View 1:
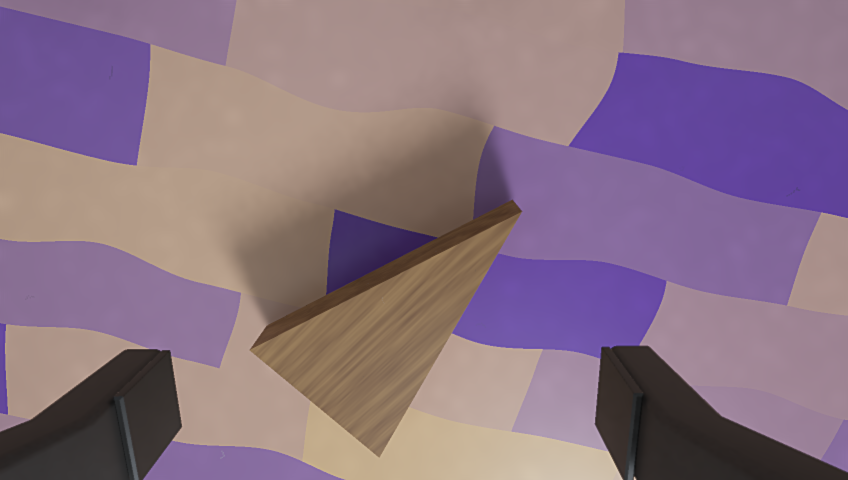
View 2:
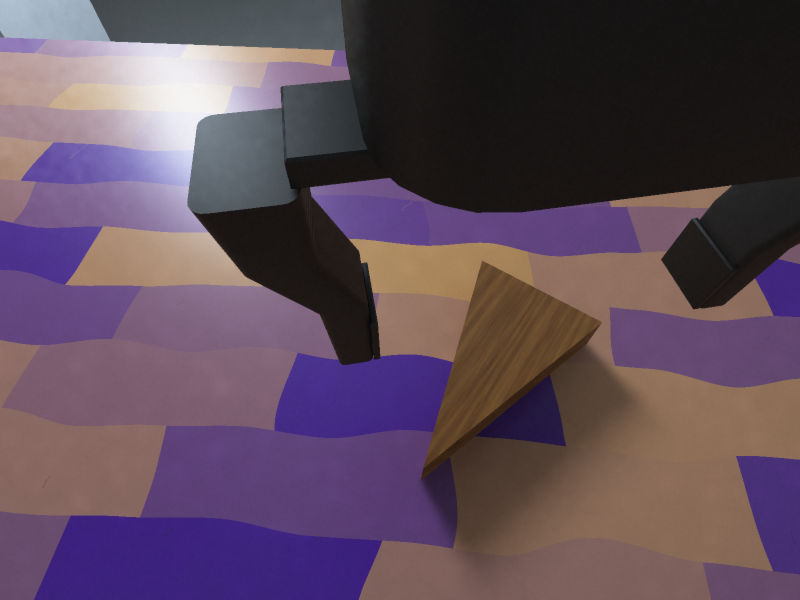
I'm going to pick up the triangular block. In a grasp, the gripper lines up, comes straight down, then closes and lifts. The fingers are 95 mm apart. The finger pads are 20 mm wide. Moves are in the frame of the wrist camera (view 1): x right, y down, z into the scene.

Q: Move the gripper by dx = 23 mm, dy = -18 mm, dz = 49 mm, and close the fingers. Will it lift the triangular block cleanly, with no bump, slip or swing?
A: No
